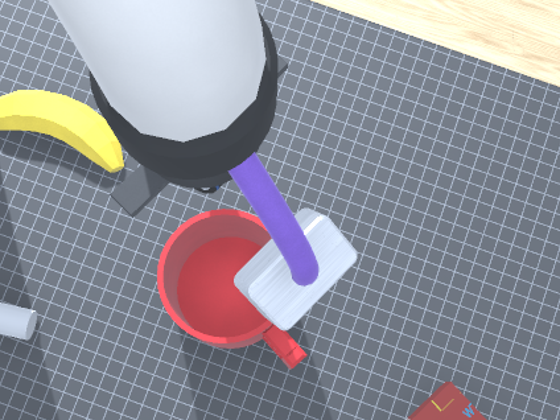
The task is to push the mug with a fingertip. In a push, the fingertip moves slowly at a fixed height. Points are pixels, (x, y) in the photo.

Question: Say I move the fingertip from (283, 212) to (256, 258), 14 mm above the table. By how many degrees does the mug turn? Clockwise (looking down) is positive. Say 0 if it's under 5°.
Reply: 0
